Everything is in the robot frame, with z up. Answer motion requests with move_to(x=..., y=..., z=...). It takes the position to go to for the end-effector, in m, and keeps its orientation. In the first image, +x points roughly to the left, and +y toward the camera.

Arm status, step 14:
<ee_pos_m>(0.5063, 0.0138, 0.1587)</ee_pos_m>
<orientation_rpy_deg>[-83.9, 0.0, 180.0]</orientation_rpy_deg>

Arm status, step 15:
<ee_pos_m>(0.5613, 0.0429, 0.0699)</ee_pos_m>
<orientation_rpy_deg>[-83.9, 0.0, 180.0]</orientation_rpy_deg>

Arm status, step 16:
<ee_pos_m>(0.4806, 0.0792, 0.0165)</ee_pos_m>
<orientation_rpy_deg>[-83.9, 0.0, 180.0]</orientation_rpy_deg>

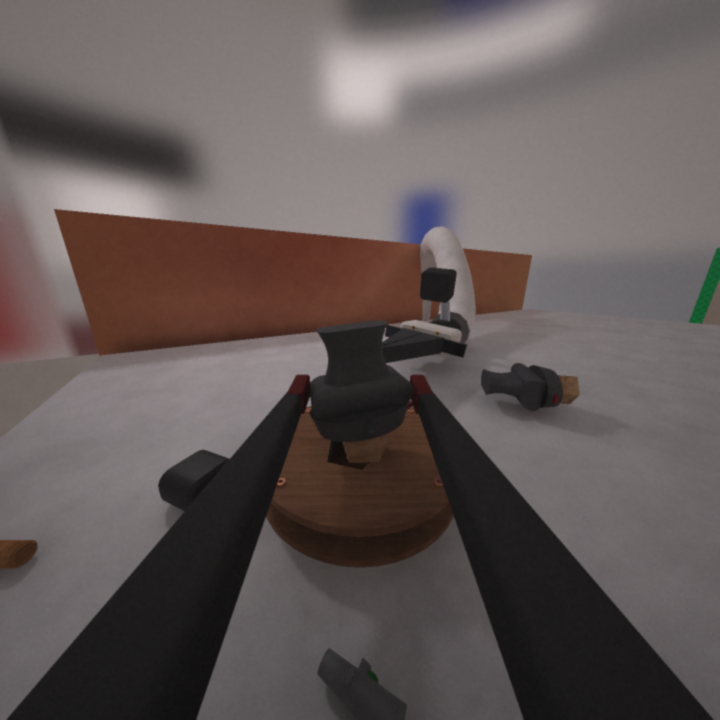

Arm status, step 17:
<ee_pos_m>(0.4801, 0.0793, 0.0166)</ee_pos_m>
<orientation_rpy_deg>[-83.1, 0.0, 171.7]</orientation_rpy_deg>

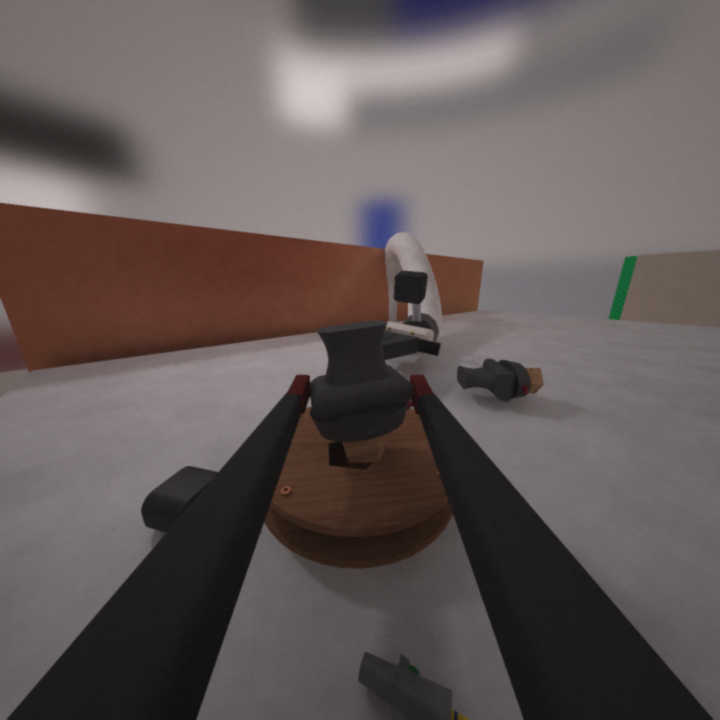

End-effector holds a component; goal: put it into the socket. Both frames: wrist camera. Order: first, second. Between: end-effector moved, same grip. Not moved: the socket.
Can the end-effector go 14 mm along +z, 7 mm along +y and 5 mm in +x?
move_to(x=0.4851, y=0.0863, z=0.0306)
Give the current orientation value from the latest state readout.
[-83.1, 0.0, 171.7]
